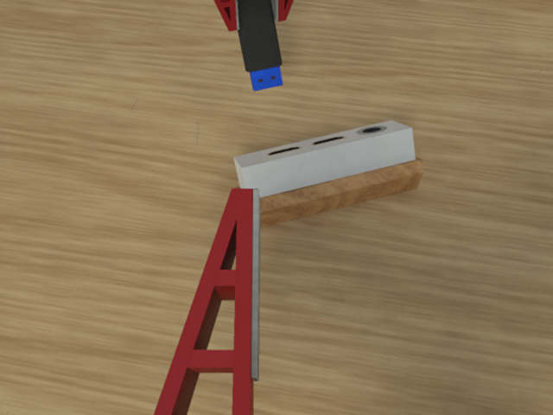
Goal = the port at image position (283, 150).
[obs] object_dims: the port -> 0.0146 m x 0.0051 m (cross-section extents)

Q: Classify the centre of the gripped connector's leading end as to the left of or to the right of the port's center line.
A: left

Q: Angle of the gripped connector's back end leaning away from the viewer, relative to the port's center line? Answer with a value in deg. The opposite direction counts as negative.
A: 0

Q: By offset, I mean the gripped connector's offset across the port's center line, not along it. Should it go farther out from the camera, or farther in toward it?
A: Farther in toward the camera, 10.3 mm.

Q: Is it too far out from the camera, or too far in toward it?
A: Too far out from the camera, 10.3 mm.
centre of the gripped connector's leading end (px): (267, 87)
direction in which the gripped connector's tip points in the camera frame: [0.18, 0.93, 0.32]
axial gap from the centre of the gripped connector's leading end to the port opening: 28.5 mm
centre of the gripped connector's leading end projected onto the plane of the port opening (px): (278, 146)
